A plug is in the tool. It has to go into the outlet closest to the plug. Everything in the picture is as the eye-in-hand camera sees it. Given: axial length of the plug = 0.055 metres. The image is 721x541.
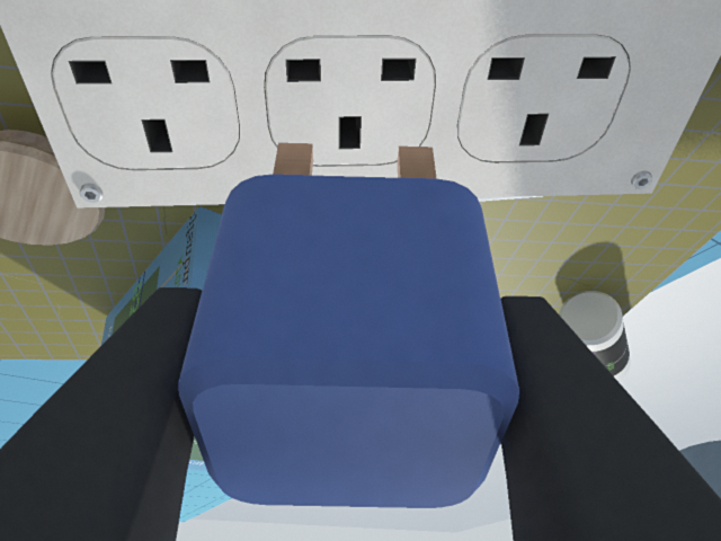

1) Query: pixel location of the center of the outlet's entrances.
[350, 106]
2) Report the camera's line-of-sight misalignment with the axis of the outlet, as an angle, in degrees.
31°
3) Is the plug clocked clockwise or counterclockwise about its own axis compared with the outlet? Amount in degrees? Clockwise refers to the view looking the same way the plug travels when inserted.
0°
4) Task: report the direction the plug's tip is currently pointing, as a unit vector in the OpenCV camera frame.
[0.01, -0.73, 0.69]
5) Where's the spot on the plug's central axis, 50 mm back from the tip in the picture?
[348, 419]
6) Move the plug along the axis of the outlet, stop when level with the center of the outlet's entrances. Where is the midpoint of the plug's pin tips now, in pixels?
[344, 97]
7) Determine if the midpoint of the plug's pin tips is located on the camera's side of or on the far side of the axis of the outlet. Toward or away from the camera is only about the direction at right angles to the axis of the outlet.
Camera's side
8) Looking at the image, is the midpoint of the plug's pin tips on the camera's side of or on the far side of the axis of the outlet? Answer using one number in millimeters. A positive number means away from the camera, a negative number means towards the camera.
-2.7
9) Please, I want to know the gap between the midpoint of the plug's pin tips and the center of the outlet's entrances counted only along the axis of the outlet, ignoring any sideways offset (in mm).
35.9 mm
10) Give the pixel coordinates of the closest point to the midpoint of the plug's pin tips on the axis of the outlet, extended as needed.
[361, 202]
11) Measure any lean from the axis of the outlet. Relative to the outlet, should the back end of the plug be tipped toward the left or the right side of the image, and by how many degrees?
Toward the right side, 5 degrees
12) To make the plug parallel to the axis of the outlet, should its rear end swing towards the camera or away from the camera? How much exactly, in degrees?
Away, 1°
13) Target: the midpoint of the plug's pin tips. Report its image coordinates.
[354, 192]
